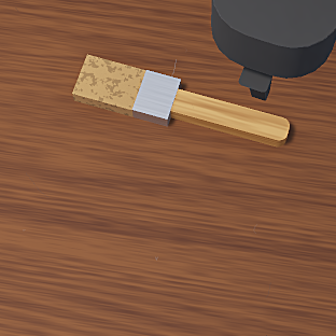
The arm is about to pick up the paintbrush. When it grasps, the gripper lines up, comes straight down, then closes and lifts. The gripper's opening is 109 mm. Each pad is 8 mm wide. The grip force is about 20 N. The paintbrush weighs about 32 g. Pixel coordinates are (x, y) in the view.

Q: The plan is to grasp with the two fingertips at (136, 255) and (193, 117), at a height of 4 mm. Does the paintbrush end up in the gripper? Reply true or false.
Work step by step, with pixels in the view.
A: Way in: a finger hits the paintbrush at (188, 110).
Answer: false
